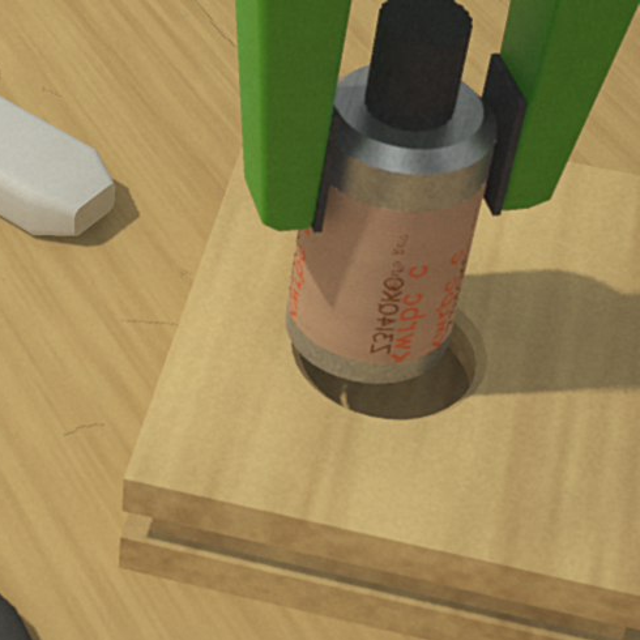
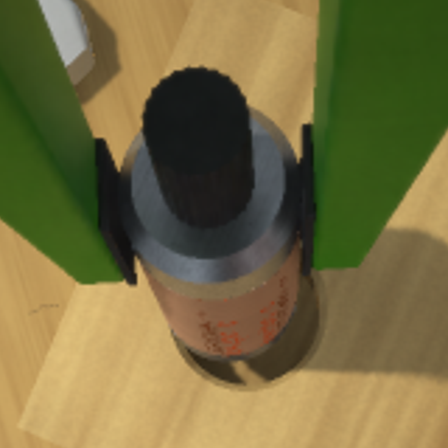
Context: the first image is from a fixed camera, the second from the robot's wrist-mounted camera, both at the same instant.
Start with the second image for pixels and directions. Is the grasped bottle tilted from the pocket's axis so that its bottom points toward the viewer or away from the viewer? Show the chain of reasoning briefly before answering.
If it were straight, the grasped bottle would be seen about 18° from end-on
It's seen about 20° from end-on
Its back end leans 20 - 18 = 2° away from the viewer, so its bottom points toward the viewer
So: Toward
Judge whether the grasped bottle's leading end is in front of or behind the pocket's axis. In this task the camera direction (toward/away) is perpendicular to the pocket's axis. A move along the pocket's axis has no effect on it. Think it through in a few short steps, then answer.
The second image: bottom at [229, 298], pocket at [247, 310]
The first image: bottom at [364, 337], pocket at [388, 348]
Let g be the gap along the axis, d the offset away from the second image's camera, and s the offset to the right in the second image
s ≈ -2.3 mm
In the second image it looks 2.5 mm out along the axis: 0.29 g + 0.96 d + 0.03 s = 2.5
In the first image it looks 0.8 mm out along the axis: 0.72 g + 0.57 d + 0.41 s = 0.8
Solving: g = 0.4 mm, d = 2.6 mm
So: Behind
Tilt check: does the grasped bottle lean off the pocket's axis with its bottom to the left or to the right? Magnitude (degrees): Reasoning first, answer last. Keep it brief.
Bottom at [229, 298]
30 mm back along its center line: [213, 211]
If it were straight, that would be at [208, 220]
The difference has a component of 6.6 px to the right
At about 8.23 px/mm, that's 6.6 / 8.23 = 0.8 mm
Its back end leans asin(0.8 / 30) = 2° that way, so its bottom points to the left
So: Left, 2°
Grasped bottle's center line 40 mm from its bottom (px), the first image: [412, 86]
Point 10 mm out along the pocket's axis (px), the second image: [243, 290]
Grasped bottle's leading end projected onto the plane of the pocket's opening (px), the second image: [230, 298]
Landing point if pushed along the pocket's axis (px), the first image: [364, 339]
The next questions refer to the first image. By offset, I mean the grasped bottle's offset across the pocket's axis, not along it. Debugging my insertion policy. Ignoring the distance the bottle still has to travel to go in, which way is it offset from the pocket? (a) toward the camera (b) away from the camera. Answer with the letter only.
b
